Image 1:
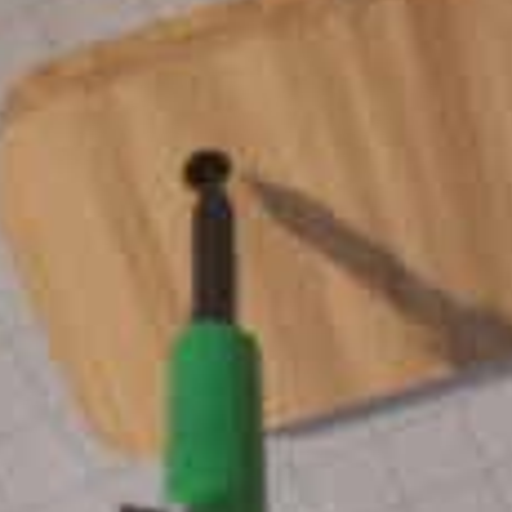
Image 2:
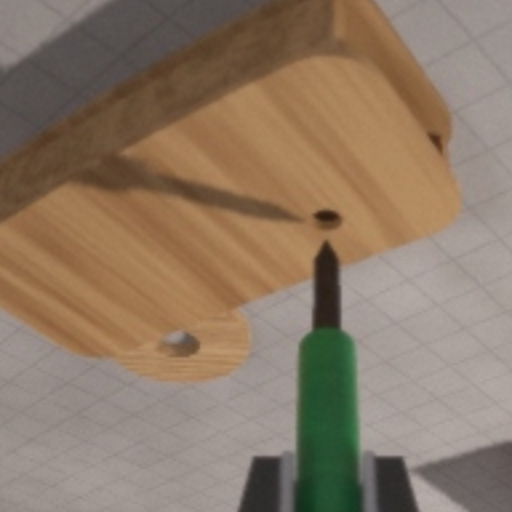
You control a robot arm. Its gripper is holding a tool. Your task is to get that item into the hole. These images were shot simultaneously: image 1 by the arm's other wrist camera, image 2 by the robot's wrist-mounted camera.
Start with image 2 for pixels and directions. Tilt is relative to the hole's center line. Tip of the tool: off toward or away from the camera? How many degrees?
Away, 15°
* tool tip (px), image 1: [213, 175]
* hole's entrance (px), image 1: [208, 172]
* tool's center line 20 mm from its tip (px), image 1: [214, 293]
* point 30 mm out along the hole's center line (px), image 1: [232, 280]
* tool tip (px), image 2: [326, 241]
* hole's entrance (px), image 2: [326, 220]
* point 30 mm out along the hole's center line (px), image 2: [325, 361]
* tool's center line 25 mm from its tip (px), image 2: [327, 330]
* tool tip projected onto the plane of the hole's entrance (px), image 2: [326, 224]
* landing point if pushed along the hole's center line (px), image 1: [210, 163]
